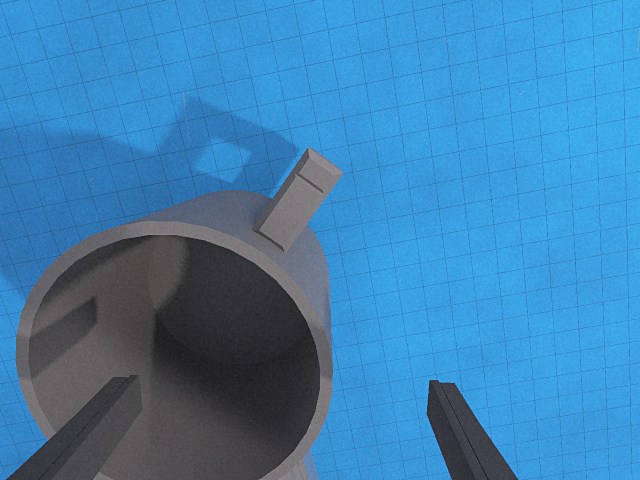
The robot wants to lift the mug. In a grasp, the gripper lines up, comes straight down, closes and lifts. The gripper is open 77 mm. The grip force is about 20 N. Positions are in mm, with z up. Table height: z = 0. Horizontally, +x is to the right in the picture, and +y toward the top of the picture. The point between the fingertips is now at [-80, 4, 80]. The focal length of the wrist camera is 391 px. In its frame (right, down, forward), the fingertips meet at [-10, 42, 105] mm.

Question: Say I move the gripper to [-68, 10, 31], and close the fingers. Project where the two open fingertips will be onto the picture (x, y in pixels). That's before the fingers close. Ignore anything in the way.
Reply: [227, 302] and [425, 305]

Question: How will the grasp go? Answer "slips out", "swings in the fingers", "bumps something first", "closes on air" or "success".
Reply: success

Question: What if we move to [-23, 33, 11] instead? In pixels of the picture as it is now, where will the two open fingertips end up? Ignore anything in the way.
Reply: [343, 235] and [526, 237]

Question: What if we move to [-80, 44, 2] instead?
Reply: [212, 205] and [387, 207]

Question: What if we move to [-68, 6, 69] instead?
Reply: [195, 364] and [458, 369]
